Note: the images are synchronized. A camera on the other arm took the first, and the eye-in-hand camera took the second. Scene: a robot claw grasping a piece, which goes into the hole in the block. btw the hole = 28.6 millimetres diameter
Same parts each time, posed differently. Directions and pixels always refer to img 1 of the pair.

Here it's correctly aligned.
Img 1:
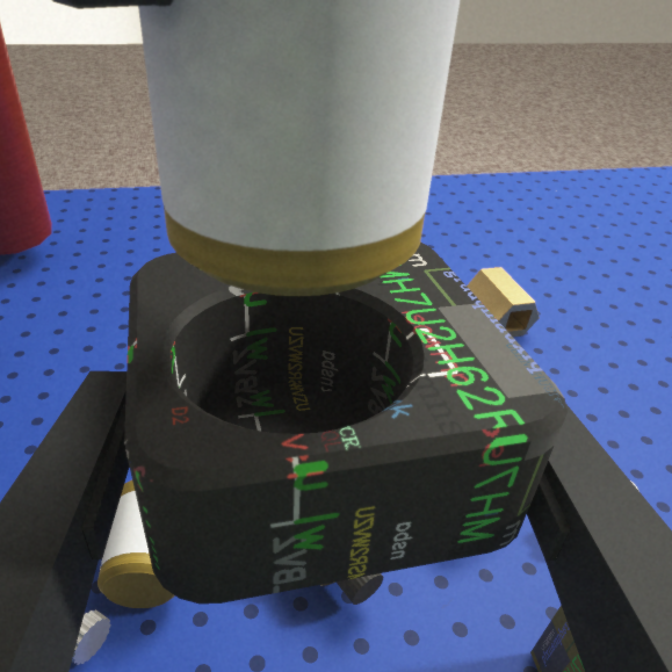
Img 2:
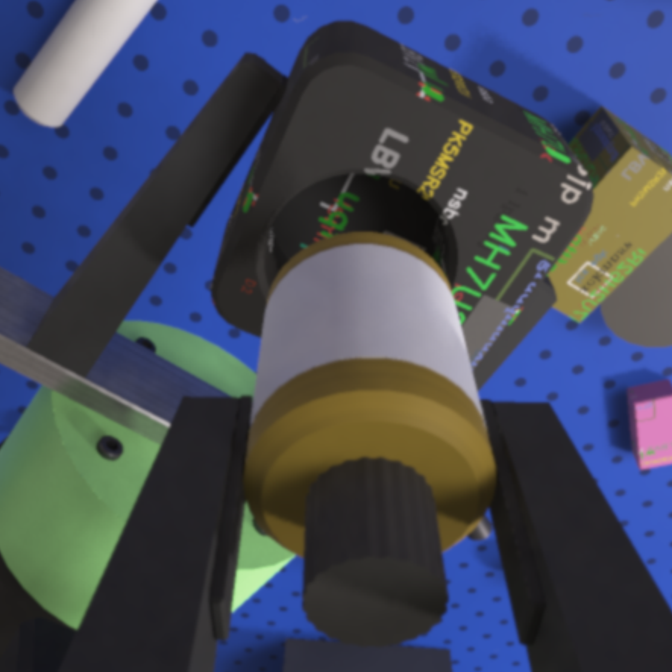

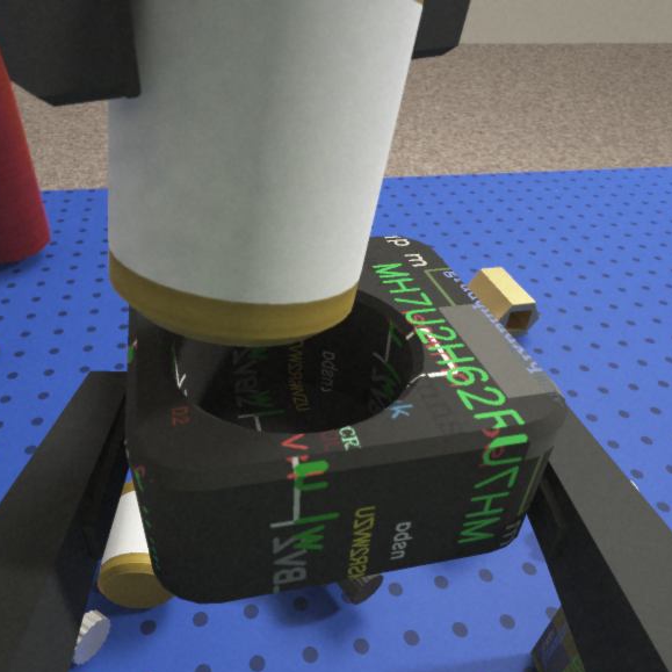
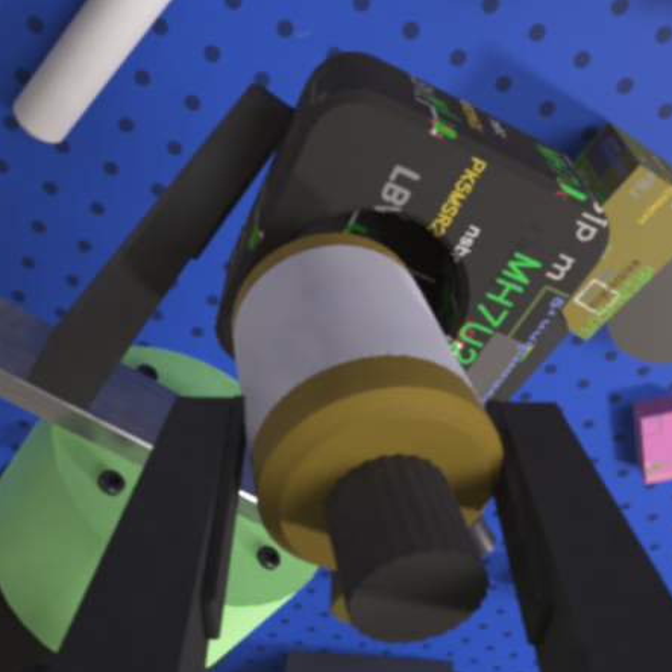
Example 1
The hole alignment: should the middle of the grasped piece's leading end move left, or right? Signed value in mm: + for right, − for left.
7
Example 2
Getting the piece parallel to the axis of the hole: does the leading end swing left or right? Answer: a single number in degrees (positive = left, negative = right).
-8
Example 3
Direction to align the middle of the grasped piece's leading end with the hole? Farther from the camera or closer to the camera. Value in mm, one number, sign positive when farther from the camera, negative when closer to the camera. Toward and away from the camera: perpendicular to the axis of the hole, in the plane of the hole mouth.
1
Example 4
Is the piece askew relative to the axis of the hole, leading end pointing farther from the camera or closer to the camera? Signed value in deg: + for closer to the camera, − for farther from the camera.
6
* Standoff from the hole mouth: 7 mm

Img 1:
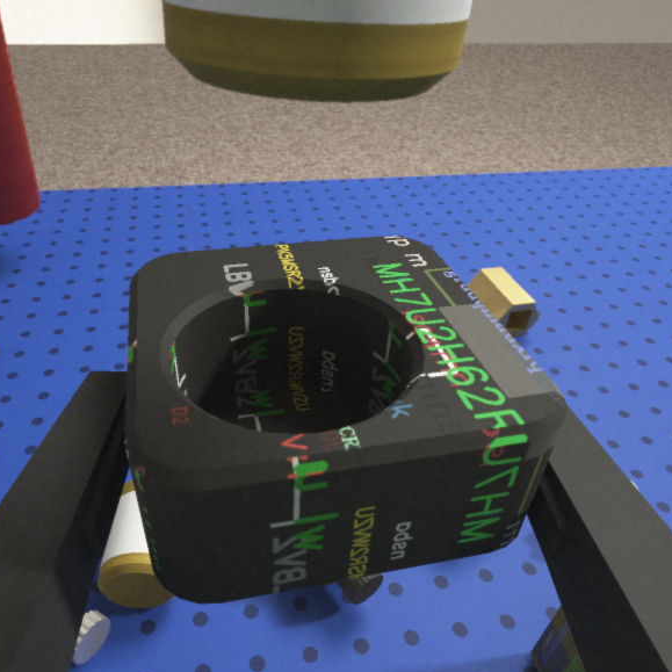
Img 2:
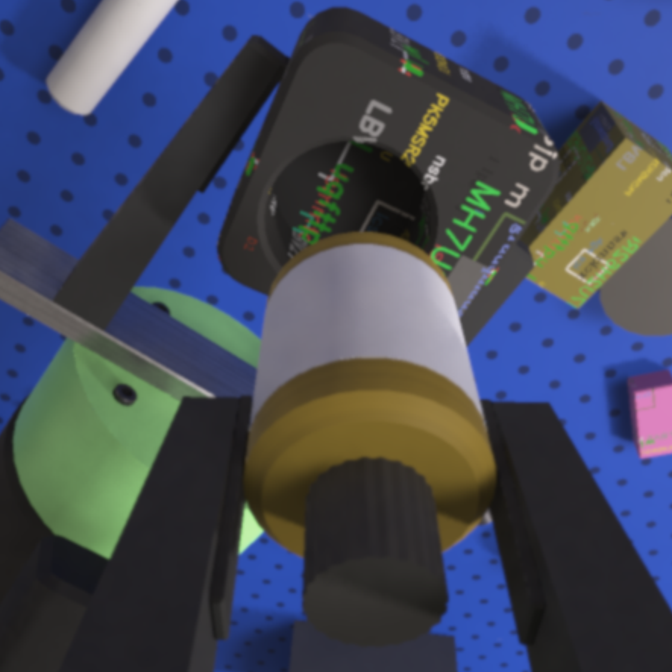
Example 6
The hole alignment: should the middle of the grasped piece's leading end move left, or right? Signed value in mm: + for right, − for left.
-1
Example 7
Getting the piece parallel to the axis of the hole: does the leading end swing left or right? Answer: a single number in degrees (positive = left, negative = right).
-2
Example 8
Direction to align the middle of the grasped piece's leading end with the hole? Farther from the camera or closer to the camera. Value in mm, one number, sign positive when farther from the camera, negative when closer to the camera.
-2
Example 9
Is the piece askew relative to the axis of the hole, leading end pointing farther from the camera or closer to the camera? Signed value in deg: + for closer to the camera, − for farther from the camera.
1
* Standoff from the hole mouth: 28 mm
